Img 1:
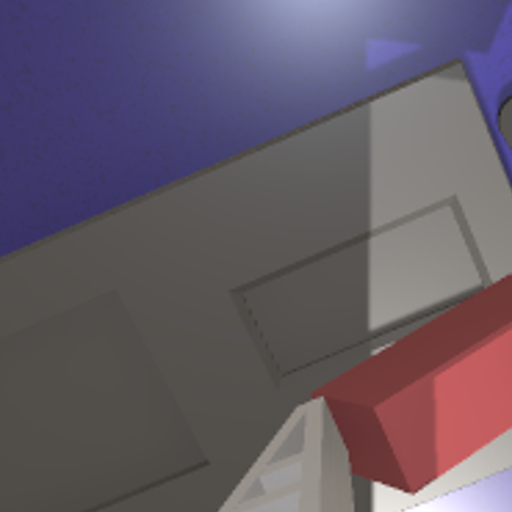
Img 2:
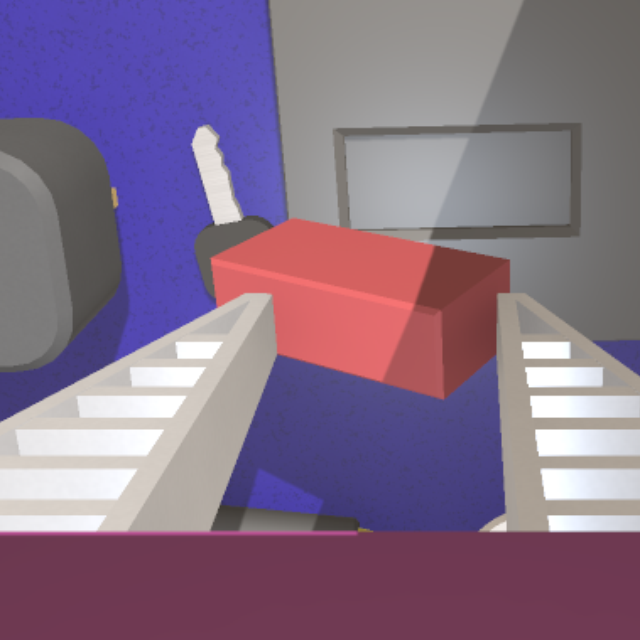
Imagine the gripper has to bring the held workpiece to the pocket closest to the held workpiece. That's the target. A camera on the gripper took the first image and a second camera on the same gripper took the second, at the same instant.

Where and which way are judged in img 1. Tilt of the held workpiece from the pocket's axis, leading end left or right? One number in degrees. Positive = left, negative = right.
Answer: 28

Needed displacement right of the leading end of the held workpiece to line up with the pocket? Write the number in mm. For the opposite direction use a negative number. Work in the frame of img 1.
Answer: -8.9

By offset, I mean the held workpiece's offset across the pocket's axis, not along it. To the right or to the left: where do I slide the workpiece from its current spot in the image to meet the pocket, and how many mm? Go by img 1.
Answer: To the left, 8.9 mm

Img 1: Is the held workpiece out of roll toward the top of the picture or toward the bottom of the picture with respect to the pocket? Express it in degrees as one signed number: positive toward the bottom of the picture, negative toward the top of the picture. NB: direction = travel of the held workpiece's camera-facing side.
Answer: -1

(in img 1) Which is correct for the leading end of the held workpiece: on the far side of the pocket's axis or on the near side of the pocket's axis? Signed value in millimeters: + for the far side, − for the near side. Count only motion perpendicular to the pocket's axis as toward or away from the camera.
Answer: -3.1

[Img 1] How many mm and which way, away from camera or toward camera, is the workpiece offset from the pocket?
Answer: 3.1 mm toward the camera.

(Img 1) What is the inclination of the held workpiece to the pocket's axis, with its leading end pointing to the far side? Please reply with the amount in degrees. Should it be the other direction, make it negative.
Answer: 10

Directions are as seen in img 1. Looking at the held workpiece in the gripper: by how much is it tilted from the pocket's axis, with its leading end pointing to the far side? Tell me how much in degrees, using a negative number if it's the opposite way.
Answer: 10
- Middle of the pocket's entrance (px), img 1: [364, 294]
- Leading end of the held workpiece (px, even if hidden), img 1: [428, 368]
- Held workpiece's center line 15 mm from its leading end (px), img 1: [480, 375]
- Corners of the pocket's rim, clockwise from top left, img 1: [240, 295], [450, 206], [487, 293], [281, 379]
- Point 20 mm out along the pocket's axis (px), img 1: [368, 324]
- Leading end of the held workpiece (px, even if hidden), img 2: [399, 276]
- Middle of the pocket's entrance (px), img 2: [458, 183]
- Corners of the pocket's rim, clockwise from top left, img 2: [342, 137], [572, 132], [571, 228], [349, 233]
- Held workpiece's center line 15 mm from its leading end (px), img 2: [346, 310]
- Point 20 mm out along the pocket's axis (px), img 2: [458, 208]
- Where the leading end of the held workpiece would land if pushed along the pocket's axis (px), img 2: [415, 190]
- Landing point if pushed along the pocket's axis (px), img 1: [402, 272]

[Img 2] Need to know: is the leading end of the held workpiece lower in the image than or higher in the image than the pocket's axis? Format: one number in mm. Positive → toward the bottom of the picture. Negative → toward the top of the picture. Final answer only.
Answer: 1.5

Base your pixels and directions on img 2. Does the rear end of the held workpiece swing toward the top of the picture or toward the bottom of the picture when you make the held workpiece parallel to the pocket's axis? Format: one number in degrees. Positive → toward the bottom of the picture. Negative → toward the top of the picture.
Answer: -4

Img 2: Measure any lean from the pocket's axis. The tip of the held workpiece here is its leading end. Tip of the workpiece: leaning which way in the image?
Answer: Right

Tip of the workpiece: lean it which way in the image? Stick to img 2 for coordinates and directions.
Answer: Left
